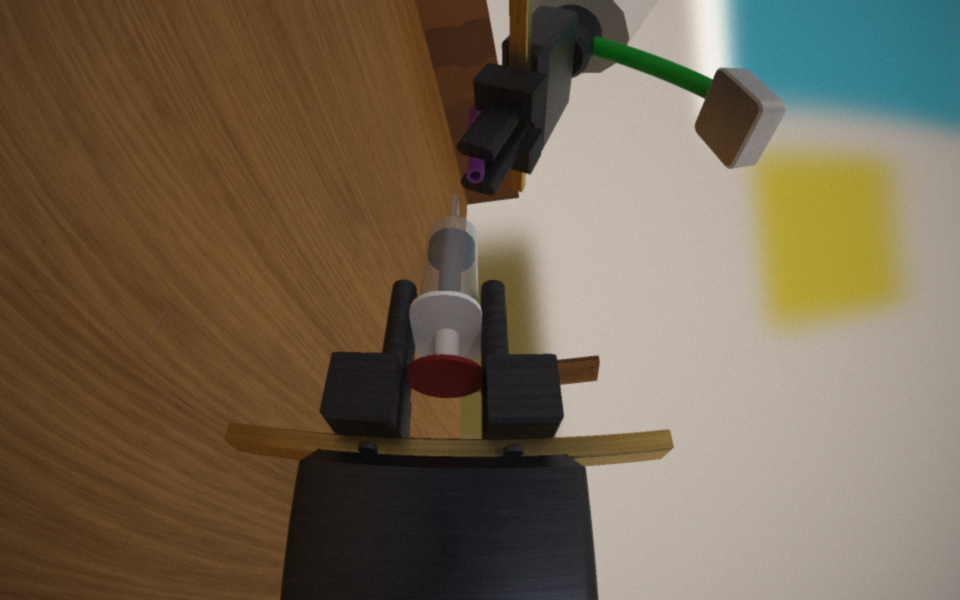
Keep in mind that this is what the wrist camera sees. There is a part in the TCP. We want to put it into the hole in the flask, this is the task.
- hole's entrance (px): [475, 175]
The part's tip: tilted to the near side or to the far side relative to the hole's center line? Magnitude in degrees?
far side, 0.3 degrees
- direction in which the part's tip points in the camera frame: [-0.01, -0.76, 0.65]
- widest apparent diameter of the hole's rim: 11 px
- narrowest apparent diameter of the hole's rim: 9 px
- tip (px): [454, 197]
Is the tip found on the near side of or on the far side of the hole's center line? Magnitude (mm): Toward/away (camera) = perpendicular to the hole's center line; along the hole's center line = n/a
far side, 10 mm
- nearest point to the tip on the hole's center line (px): [475, 179]
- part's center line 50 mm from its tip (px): [449, 287]
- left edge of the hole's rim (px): [469, 175]
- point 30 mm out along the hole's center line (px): [472, 222]
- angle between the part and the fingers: 0.0 degrees
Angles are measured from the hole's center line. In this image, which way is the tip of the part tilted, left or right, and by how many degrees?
Left, 1.7 degrees
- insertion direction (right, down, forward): [0.02, -0.77, 0.64]
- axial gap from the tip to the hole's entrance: 2 mm
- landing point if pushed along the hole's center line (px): [455, 193]
